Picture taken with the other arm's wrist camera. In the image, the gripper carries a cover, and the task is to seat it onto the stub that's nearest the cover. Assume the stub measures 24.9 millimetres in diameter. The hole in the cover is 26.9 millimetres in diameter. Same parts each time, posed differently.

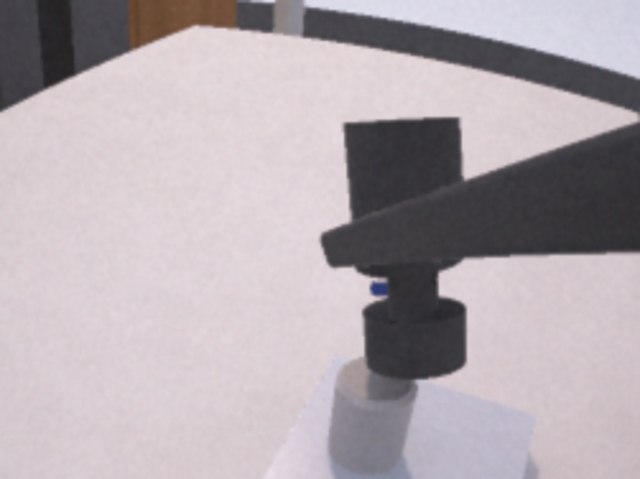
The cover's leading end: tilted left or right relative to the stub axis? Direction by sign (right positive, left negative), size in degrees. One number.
13
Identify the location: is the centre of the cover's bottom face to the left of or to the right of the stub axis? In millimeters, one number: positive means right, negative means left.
10.1
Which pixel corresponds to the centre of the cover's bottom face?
[416, 361]
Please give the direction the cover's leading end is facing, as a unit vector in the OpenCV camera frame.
[0.09, 0.91, 0.40]

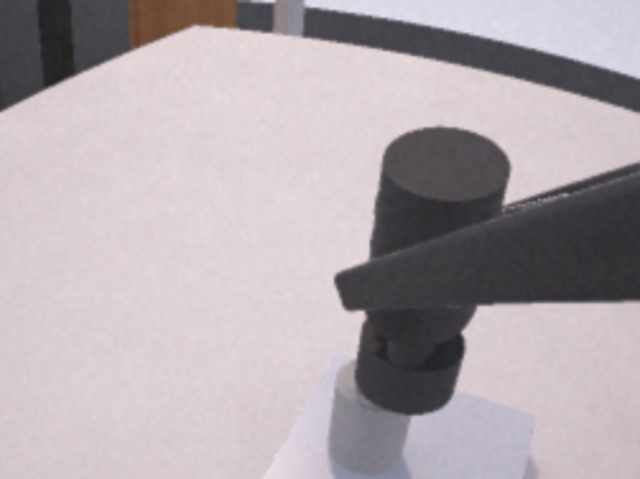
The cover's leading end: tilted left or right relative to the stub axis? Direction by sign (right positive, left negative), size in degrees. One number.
0
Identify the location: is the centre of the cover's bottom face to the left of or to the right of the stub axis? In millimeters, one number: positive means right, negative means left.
7.9
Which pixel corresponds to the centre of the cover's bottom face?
[404, 380]
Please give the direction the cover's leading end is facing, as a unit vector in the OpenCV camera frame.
[-0.06, 0.72, 0.69]

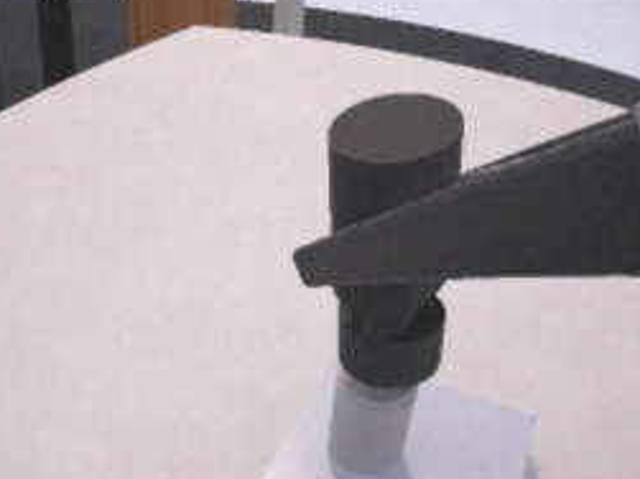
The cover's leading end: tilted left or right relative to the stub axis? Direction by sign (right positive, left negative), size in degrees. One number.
6
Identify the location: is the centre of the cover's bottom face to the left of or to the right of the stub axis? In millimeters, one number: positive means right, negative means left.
2.2
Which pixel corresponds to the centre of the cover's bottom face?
[389, 355]
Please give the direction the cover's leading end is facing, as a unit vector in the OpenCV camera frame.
[0.05, 0.72, 0.69]

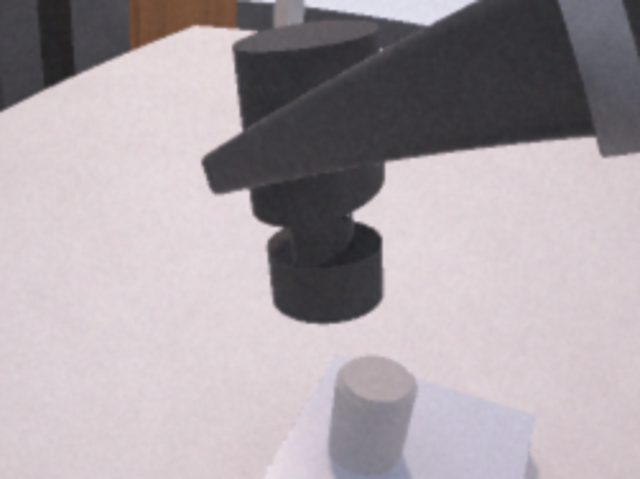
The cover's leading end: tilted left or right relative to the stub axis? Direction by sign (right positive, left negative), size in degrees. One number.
9
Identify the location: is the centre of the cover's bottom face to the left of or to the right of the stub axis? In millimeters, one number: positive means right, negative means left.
-17.2
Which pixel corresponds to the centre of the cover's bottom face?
[327, 295]
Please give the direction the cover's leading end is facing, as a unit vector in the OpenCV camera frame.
[0.08, 0.78, 0.62]

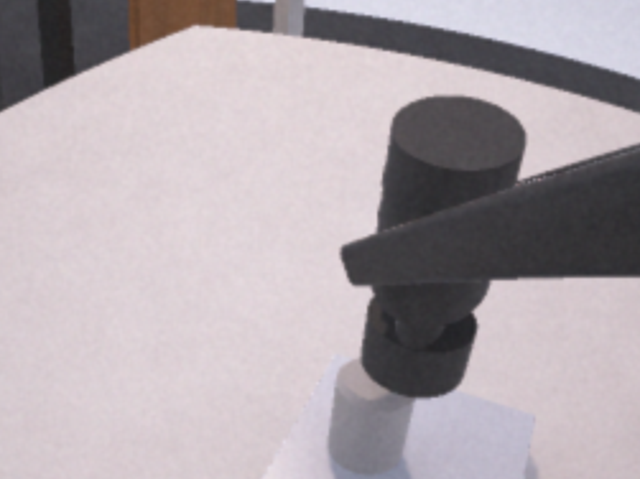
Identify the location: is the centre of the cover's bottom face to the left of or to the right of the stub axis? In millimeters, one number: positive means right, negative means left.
9.0
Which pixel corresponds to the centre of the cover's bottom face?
[412, 362]
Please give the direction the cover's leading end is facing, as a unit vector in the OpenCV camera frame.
[-0.06, 0.70, 0.71]

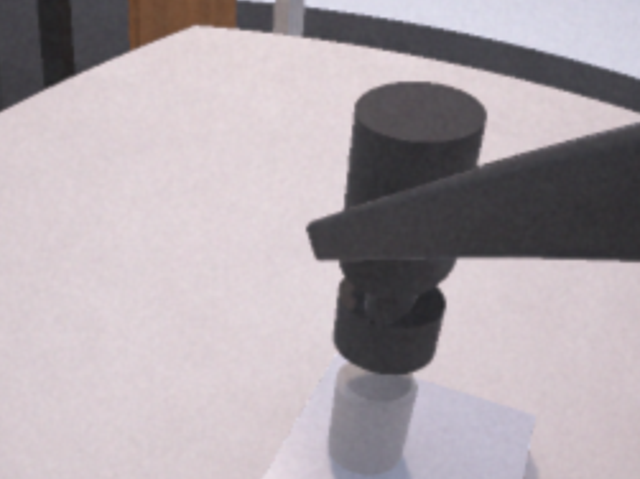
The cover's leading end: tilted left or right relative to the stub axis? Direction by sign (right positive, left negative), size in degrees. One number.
0
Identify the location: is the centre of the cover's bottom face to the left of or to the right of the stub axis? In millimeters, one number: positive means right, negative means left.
0.0
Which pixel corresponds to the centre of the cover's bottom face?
[384, 341]
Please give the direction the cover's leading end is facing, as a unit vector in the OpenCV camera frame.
[-0.06, 0.72, 0.69]

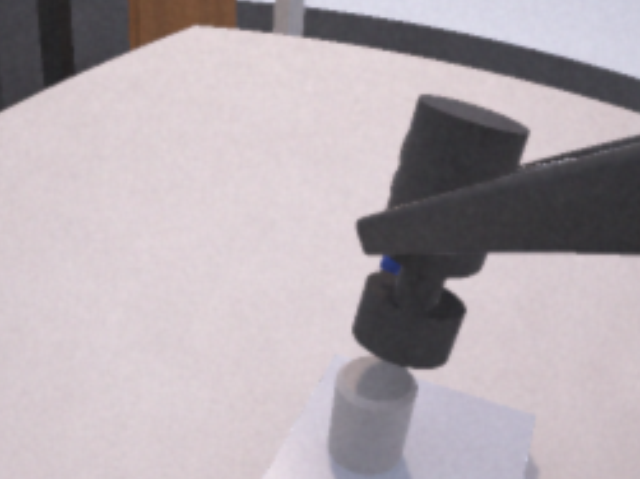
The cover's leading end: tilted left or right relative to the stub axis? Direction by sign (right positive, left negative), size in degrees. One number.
-7
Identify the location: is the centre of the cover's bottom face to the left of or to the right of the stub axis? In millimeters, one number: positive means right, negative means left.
4.6
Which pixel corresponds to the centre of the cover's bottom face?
[400, 342]
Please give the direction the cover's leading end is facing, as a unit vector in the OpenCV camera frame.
[-0.22, 0.81, 0.55]

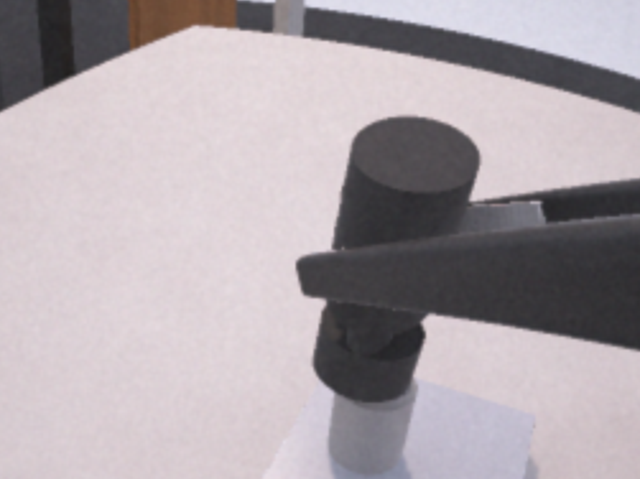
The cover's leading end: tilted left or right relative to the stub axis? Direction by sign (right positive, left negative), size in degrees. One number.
-4
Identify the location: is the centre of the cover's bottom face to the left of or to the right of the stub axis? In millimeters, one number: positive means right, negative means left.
-5.0
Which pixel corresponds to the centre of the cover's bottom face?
[362, 367]
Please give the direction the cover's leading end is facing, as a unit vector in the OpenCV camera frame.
[-0.13, 0.69, 0.71]
